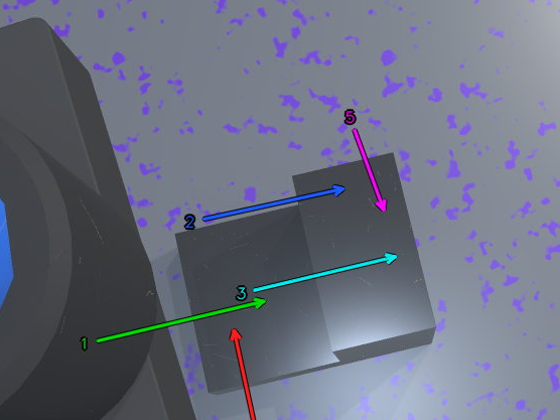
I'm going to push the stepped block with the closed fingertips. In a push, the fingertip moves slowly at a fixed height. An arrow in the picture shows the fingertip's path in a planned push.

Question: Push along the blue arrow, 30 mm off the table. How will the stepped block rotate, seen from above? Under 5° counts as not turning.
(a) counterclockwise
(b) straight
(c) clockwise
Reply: c
